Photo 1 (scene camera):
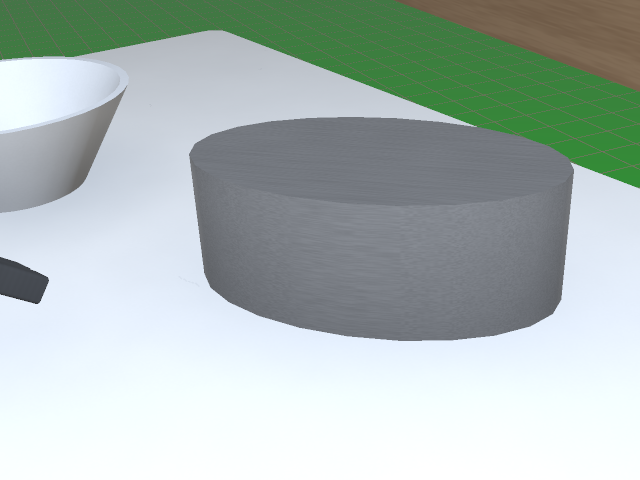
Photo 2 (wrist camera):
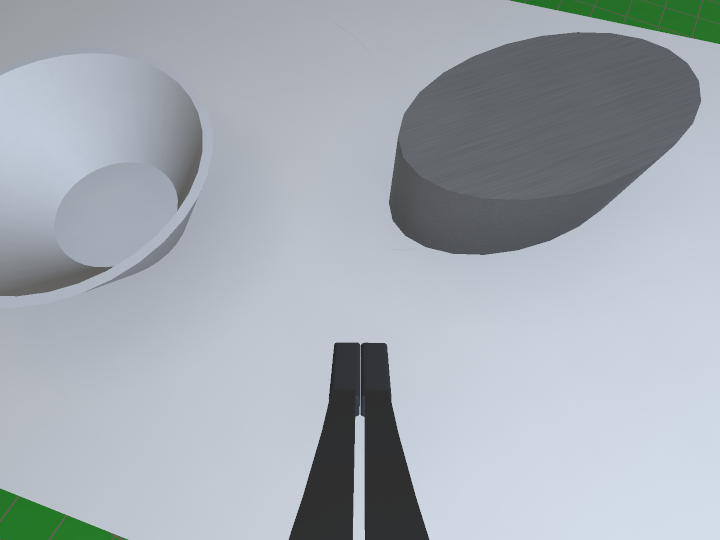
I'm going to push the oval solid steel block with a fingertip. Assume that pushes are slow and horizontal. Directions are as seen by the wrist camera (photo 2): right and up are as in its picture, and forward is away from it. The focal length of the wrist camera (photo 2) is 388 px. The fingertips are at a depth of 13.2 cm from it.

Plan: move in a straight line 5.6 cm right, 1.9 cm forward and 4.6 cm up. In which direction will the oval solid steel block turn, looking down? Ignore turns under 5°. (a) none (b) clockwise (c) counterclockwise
a
